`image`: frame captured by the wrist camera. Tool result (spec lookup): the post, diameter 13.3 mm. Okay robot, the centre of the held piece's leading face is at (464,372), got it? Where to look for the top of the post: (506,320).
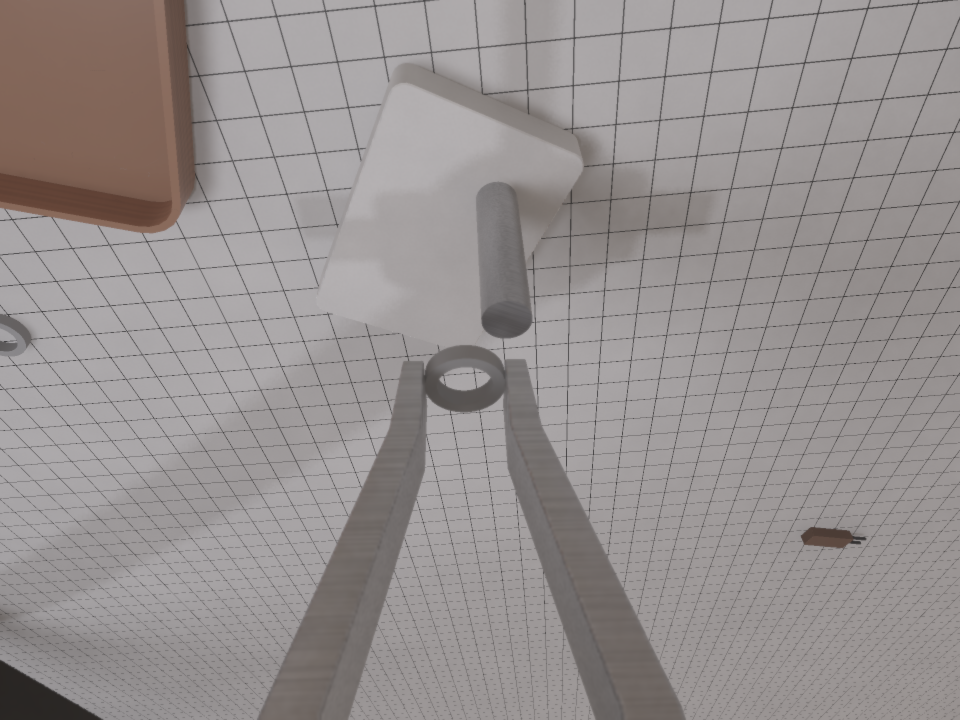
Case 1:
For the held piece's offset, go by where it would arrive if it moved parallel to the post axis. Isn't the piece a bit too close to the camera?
No

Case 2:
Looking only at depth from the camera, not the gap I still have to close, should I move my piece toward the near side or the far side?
Toward the near side.

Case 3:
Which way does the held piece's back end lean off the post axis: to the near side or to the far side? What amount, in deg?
0°

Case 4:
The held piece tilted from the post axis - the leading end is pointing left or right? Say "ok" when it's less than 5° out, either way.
ok

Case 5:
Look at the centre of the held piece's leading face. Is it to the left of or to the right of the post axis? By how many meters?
Left, 0.0114 m

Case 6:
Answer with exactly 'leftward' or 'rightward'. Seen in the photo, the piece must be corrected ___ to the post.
rightward

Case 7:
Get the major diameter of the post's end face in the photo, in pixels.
51 px

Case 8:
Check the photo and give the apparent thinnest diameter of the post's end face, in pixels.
37 px

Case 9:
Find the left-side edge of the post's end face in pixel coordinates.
(481,321)

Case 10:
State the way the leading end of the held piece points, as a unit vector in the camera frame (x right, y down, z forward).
[-0.04, -0.72, 0.69]

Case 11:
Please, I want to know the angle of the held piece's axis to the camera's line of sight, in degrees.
47°

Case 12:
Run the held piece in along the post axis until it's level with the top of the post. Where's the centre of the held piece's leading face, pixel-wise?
(464,335)

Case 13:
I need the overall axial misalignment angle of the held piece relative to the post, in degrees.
1°
